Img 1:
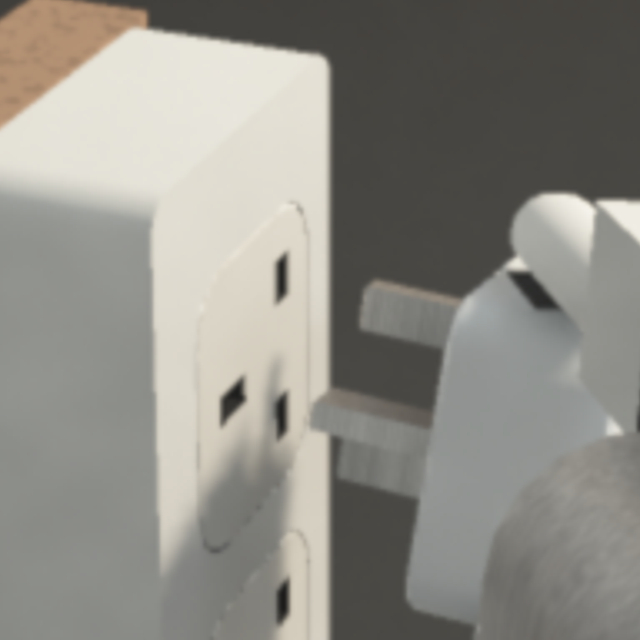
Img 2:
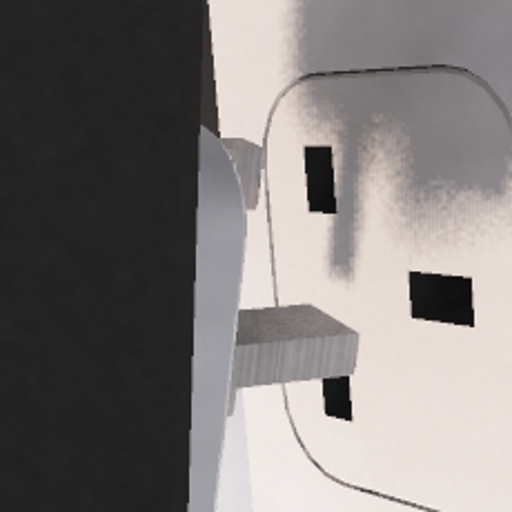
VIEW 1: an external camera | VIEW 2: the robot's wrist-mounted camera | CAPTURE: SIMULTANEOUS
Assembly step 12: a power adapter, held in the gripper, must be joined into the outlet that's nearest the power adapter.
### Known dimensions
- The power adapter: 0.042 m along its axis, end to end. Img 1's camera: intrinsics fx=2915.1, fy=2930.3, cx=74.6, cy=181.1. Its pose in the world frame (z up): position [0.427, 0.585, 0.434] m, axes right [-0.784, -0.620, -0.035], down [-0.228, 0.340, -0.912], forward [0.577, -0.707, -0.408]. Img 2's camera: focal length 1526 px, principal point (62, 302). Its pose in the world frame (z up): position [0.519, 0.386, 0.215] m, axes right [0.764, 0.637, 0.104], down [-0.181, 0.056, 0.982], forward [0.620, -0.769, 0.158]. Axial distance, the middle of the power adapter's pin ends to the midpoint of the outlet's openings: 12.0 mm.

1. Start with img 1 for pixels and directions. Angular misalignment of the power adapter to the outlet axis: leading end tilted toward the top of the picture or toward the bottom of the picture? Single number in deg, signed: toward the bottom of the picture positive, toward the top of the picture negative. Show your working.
Leading end at (333, 394)
30 mm back along its center line: (544, 445)
If it were straight, that would be at (541, 436)
The difference has a component of 8.3 px toward the bottom of the picture
At about 7.49 px/mm, that's 8.3 / 7.49 = 1.1 mm
Its back end leans asin(1.1 / 30) = 2° that way, so its leading end points toward the top of the picture
Answer: -2

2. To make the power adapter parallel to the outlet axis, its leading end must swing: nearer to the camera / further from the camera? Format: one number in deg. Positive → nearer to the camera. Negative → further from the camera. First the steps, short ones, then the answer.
If it were straight, the power adapter would be seen about 70° from end-on
It's seen about 76° from end-on
Its back end leans 76 - 70 = 6° further from the camera, so its leading end points nearer to the camera
Answer: -6

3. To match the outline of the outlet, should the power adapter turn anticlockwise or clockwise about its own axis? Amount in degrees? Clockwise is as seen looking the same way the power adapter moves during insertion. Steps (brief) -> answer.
Across its leading end, its midline runs from (318, 490) to (349, 296)
Matched to the outlet, that would run from (325, 482) to (342, 304)
So it's rolled about 14° clockwise
Answer: anticlockwise, 14 degrees
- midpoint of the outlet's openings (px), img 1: (254, 376)
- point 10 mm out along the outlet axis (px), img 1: (320, 390)
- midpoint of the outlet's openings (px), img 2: (388, 291)
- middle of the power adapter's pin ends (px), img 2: (291, 310)
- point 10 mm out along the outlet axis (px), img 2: (307, 308)
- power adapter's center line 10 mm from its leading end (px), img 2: (200, 319)
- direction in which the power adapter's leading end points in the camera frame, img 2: [0.91, -0.08, 0.41]
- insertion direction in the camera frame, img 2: [0.87, -0.17, 0.46]
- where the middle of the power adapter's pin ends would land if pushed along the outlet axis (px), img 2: (389, 290)
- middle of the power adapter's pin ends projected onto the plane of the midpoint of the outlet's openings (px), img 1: (254, 378)
